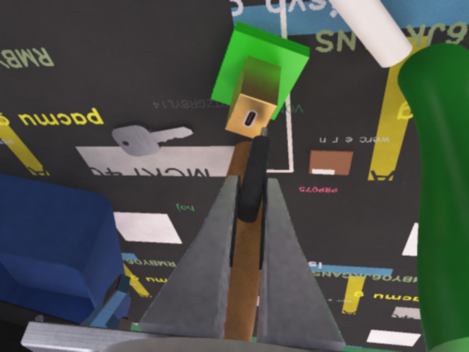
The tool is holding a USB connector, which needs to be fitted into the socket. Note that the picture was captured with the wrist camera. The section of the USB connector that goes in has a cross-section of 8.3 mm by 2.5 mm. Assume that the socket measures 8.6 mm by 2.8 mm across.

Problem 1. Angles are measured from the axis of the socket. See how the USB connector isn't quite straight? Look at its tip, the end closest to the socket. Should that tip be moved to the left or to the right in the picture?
Left
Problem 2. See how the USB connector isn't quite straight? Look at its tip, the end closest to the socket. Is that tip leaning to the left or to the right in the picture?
Right
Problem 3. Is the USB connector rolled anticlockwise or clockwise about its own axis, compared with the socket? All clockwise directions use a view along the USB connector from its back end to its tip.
anticlockwise
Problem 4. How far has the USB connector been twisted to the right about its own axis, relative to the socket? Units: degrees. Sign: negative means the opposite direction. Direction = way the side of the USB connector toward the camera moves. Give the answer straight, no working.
-17
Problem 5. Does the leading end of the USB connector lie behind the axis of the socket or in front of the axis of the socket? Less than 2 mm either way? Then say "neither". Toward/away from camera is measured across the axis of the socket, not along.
neither
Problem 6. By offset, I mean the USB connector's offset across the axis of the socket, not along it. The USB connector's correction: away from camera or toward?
Toward the camera.
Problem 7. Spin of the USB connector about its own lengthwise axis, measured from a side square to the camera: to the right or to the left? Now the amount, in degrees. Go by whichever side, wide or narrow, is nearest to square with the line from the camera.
4 degrees left
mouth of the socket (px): (250,118)
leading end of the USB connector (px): (263,134)
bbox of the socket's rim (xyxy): [244, 111, 255, 126]
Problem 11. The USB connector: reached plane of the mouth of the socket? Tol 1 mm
no
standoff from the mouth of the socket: 6.2 mm
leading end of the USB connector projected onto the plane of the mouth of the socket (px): (265,123)
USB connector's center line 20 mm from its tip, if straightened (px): (258,172)
